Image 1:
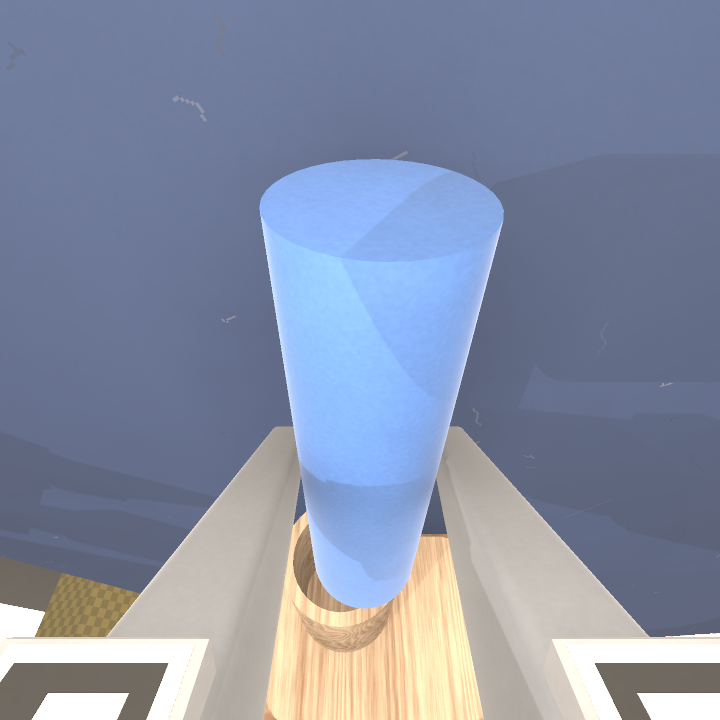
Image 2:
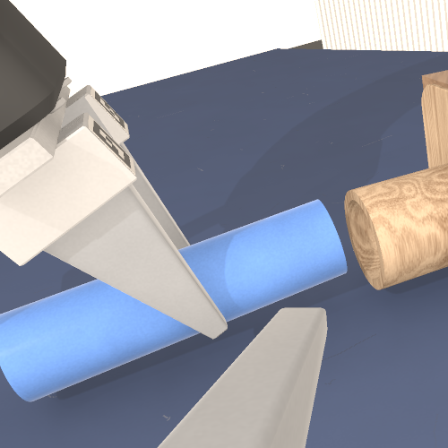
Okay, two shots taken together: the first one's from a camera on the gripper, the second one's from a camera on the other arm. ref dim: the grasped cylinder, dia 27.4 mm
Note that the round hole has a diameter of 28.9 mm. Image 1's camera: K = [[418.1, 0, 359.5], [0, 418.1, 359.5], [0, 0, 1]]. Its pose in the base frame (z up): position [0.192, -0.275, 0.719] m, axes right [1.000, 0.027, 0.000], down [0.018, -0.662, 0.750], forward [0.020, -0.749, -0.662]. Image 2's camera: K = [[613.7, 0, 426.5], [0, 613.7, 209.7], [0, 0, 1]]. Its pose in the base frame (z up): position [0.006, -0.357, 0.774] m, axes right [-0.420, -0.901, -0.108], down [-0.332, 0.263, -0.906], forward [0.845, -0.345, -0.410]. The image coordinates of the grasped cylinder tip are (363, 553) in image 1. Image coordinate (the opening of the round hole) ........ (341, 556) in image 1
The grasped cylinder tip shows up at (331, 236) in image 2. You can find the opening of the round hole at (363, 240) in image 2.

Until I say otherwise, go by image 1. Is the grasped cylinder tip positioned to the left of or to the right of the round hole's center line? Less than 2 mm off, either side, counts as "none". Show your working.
Tip at (363, 553), round hole at (341, 556)
Gap along the axis ≈ 9.3 mm
Pushed straight in, it lands at (363, 563)
Its miss has a component of 21.4 px right
Scale that way ≈ 3.38 px/mm
Offset = 21.4 / 3.38 = 6.3 mm
Final answer: right
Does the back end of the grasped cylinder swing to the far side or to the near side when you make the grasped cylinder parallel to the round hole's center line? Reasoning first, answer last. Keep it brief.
If it were straight, the grasped cylinder would be seen about 17° from end-on
It's seen about 22° from end-on
Its back end leans 22 - 17 = 5° to the far side, so its tip points to the near side
Final answer: near side
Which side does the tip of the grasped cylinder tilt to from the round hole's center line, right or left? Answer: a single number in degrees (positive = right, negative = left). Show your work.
Tip at (363, 553)
50 mm back along its center line: (368, 449)
If it were straight, that would be at (367, 469)
The difference has a component of 3.0 px right
At about 5.2 px/mm, that's 3.0 / 5.2 = 0.6 mm
Its back end leans asin(0.6 / 50) = 1° that way, so its tip points left
Final answer: -1
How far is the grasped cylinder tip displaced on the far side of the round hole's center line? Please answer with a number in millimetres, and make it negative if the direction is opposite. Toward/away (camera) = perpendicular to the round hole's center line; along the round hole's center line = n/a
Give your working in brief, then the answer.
Image 1: tip at (363, 553), round hole at (341, 556)
Image 2: tip at (331, 236), round hole at (363, 240)
Let g be the gap along the axis, d the offset away from image 1's camera, and s the offset to the right in image 1
s ≈ 6.3 mm
In image 1 it looks 0.1 mm out along the axis: 0.28 g + 0.96 d - 0.08 s = 0.1
In image 2 it looks 10.2 mm out along the axis: 0.97 g + 0.11 d + 0.23 s = 10.2
Solving: g = 9.3 mm, d = -2.1 mm
Final answer: -2.1
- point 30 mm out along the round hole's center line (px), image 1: (338, 518)
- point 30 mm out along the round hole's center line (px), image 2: (277, 266)
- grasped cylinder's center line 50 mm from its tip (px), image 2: (185, 292)
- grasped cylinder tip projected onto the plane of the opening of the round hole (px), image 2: (356, 228)
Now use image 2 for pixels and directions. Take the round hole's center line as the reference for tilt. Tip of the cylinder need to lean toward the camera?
No
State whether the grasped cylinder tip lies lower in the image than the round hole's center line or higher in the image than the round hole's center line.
higher
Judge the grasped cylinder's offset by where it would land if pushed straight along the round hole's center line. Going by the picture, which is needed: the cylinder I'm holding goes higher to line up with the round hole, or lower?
lower
